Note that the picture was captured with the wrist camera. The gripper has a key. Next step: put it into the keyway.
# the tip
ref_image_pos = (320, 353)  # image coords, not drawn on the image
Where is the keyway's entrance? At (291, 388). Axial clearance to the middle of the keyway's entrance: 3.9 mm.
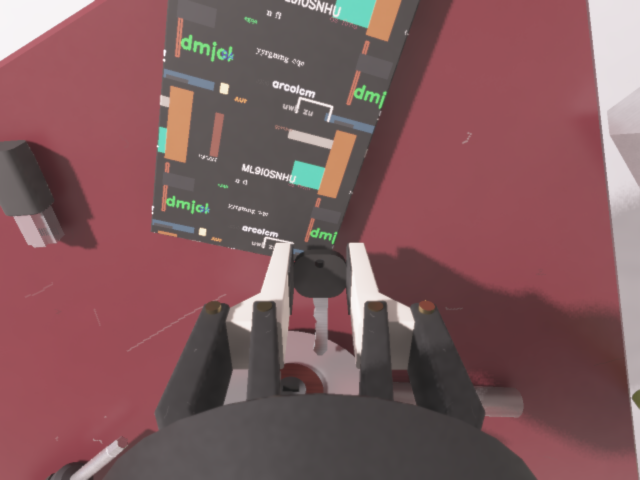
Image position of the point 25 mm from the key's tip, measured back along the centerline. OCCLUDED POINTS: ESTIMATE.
(320, 309)
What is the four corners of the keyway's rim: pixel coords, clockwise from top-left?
(282, 385), (299, 386), (299, 392), (282, 391)
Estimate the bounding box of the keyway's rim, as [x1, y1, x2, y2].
[282, 385, 299, 392]
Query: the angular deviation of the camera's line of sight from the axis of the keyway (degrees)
38
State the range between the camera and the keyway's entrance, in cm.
18.2 cm
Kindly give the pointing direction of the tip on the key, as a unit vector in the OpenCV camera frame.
[0.00, 0.87, 0.49]
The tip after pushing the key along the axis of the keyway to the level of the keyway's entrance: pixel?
(319, 359)
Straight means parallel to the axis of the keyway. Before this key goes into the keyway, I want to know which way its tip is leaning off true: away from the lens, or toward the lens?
Toward the lens
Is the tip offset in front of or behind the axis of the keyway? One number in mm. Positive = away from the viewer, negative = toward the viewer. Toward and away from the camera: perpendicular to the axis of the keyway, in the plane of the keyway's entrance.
17.6
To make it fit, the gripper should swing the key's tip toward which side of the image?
Left
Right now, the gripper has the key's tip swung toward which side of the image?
Right
